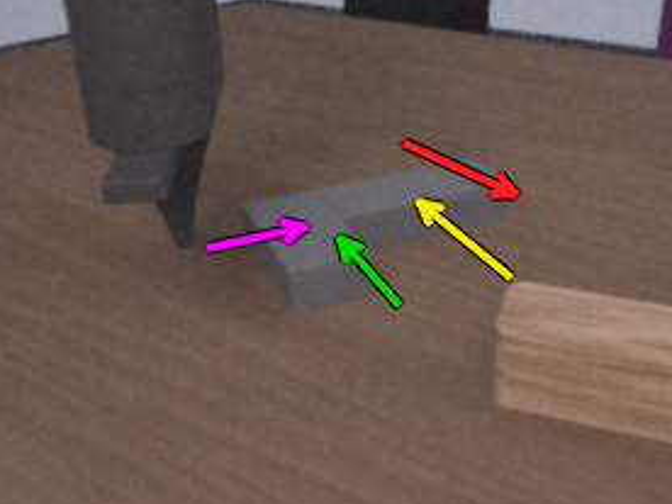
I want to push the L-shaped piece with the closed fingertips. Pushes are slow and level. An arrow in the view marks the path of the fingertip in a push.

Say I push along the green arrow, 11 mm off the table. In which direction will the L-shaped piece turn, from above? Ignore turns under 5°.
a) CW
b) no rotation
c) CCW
a
